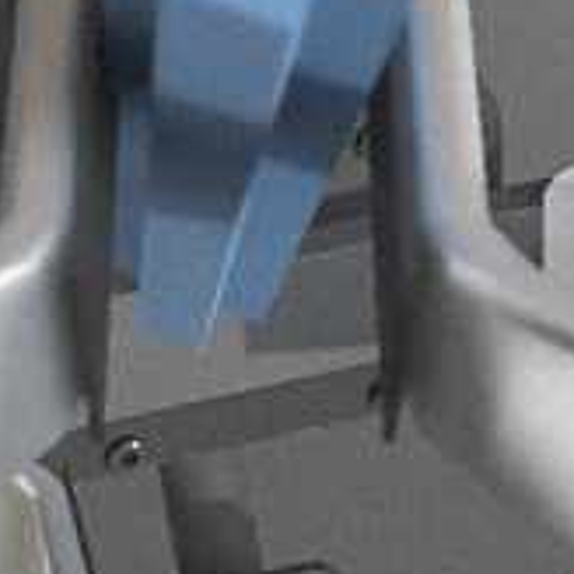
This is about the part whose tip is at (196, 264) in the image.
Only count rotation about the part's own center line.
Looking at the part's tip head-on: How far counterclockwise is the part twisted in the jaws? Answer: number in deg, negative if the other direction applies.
20
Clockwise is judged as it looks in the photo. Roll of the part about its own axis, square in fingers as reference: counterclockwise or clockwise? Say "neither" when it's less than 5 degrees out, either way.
Clockwise
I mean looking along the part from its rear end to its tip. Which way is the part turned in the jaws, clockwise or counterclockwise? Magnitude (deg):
20 degrees clockwise
